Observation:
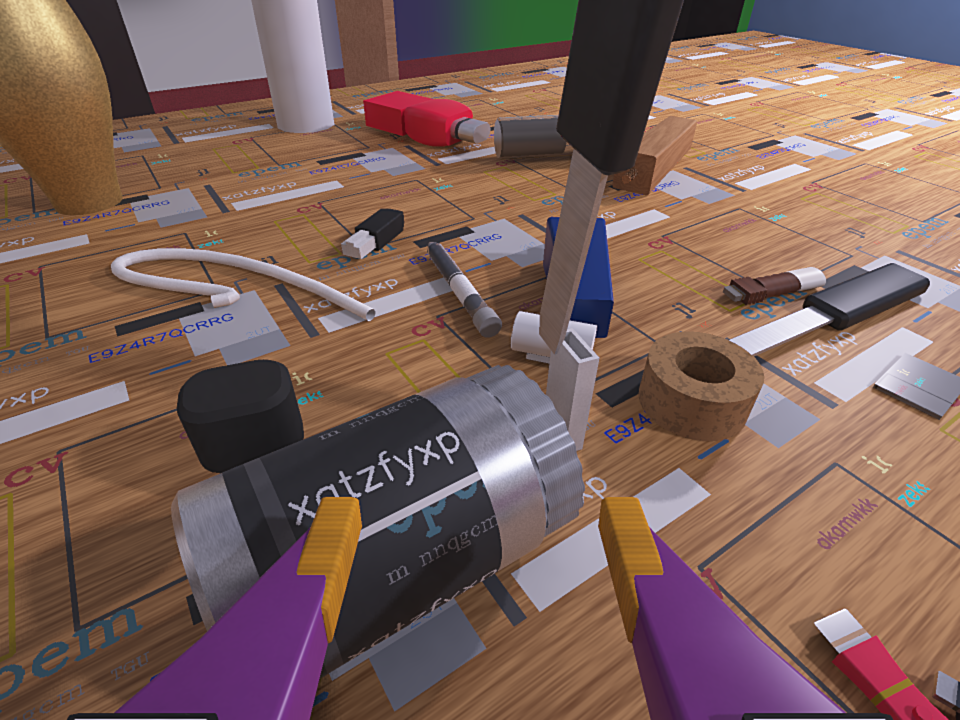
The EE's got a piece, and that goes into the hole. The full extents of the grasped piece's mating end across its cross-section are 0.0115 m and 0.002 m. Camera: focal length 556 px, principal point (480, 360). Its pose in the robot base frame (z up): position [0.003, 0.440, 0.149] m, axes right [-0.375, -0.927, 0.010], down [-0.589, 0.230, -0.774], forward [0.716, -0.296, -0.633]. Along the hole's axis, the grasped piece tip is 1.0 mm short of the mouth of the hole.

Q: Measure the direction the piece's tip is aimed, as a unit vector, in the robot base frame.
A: [0.19, -0.02, -0.98]
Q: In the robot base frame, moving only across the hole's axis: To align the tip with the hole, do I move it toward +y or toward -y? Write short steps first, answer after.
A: Move to the right ≈ 8.6 mm, along [-0.54, -0.84, 0.00]
Move away from the viewer ≈ 2.6 mm, along [0.84, -0.54, 0.00]
y: 8.6 × -0.84 + 2.6 × -0.54 = -8.6 mm
Final answer: -y
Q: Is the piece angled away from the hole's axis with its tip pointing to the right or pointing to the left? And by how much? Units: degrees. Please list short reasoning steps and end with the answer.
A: Tip at (547, 343)
50 mm back along its center line: (579, 208)
If it were straight, that would be at (564, 190)
The difference has a component of 17.3 px to the right
At about 4.0 px/mm, that's 17.3 / 4.0 = 4.3 mm
Its top leans asin(4.3 / 50) = 5° that way, so its tip points to the left
Final answer: left, 5°
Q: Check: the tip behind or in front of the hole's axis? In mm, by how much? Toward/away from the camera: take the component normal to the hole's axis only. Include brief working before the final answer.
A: Tip at (547, 343), hole at (575, 344)
Gap along the axis ≈ 1.0 mm
Pushed straight in, it lands at (547, 346)
Its miss has a component of 4.9 px toward the viewer
Scale that way ≈ 1.91 px/mm
Offset = 4.9 / 1.91 = 2.6 mm
Final answer: in front, 2.6 mm
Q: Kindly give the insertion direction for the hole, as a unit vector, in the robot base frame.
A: [0.00, 0.00, -1.00]
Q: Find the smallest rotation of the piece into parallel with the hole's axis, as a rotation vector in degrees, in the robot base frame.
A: [1, 11, 0]
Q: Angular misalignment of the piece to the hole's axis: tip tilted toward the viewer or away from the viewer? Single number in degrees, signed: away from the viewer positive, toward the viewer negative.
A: 10
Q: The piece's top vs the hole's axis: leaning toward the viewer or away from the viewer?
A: toward
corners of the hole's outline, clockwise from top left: (558, 334), (570, 331), (593, 356), (580, 359)
